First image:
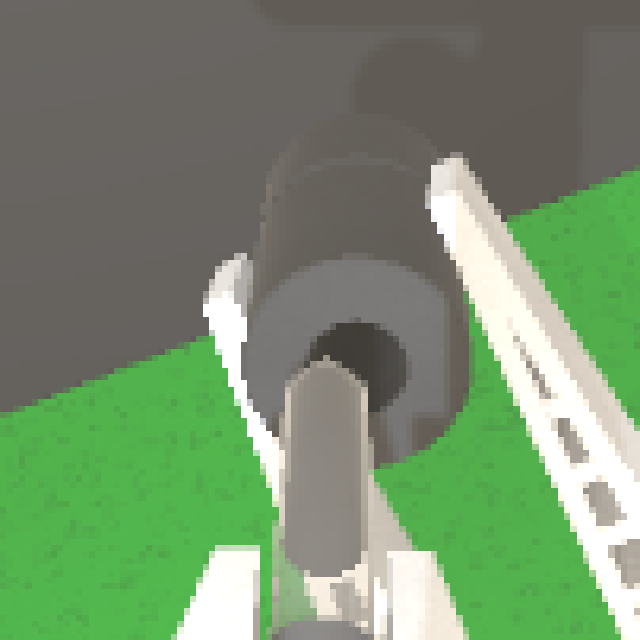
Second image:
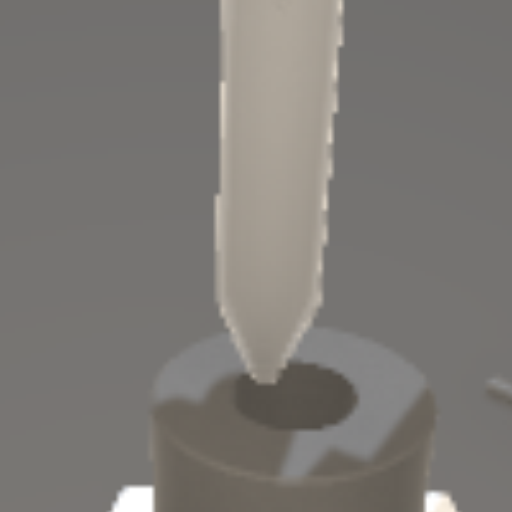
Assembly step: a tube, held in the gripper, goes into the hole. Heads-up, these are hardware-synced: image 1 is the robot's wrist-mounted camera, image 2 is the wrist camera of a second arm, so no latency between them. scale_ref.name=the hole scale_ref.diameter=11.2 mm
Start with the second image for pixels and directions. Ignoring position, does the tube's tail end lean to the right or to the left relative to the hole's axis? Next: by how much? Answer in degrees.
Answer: Right, 1.0 degrees
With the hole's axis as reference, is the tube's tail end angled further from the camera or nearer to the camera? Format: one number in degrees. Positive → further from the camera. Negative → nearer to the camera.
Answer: -0.6
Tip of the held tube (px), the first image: (326, 368)
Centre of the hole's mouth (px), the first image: (356, 369)
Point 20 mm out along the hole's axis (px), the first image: (354, 460)
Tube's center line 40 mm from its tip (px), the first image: (323, 573)
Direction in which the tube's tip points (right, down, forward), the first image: [-0.02, -0.59, 0.81]
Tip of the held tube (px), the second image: (263, 377)
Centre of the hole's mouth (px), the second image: (294, 395)
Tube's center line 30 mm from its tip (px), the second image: (281, 31)
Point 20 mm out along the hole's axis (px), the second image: (304, 177)
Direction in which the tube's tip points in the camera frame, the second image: [-0.06, 0.76, 0.65]
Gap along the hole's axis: 0.6 mm
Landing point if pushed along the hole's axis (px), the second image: (263, 383)
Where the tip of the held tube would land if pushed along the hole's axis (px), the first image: (326, 366)
